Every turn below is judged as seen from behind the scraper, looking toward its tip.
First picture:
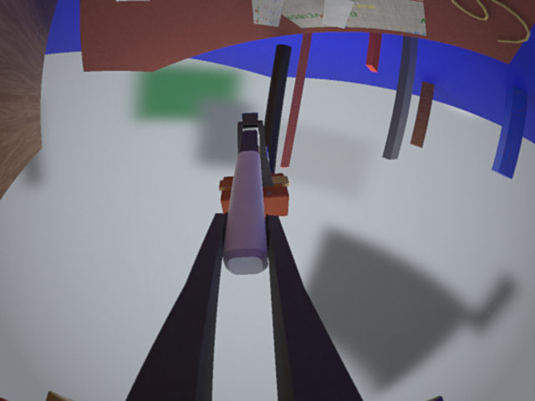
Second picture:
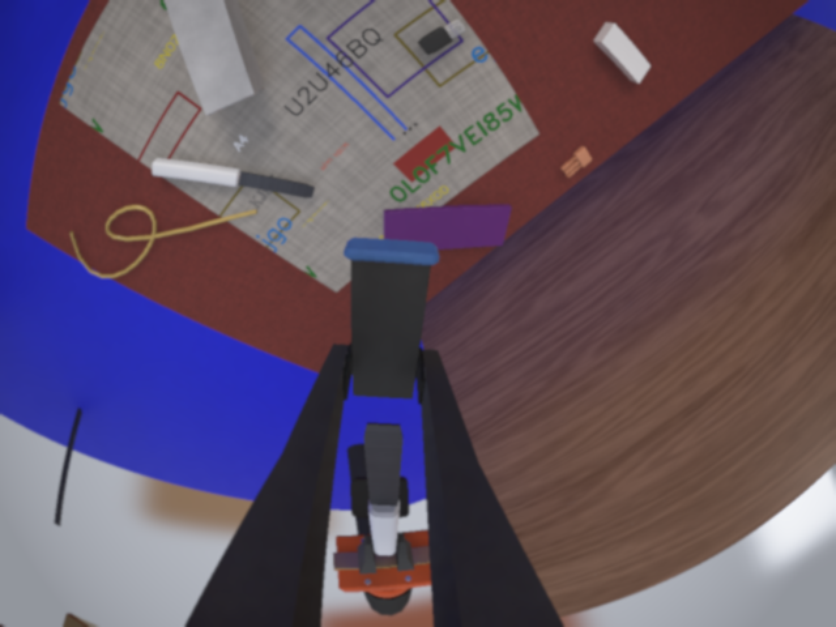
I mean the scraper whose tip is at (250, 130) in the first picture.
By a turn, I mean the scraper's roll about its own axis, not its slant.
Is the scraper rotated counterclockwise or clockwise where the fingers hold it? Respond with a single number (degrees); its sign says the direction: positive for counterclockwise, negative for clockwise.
7
